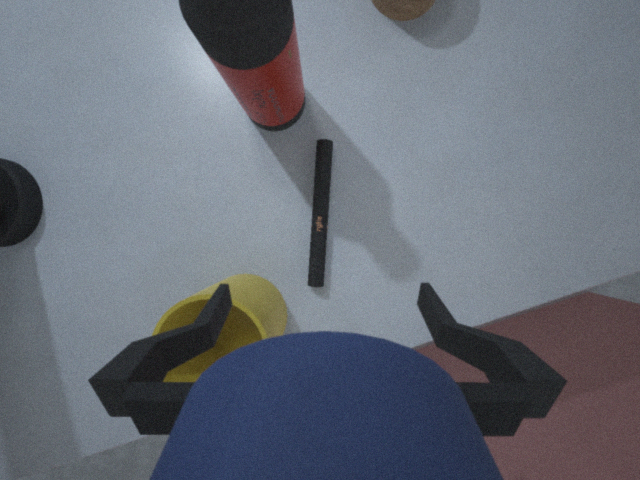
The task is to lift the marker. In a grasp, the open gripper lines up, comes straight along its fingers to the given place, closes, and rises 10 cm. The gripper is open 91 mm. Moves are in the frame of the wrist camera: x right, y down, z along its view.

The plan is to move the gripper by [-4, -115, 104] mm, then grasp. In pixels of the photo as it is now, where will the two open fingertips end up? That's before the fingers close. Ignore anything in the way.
[265, 138] and [370, 136]

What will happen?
The fingers miss it, and close on air.

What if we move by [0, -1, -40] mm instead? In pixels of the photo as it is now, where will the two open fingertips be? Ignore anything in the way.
[191, 315] and [462, 315]

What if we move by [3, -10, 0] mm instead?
[236, 273] and [424, 272]
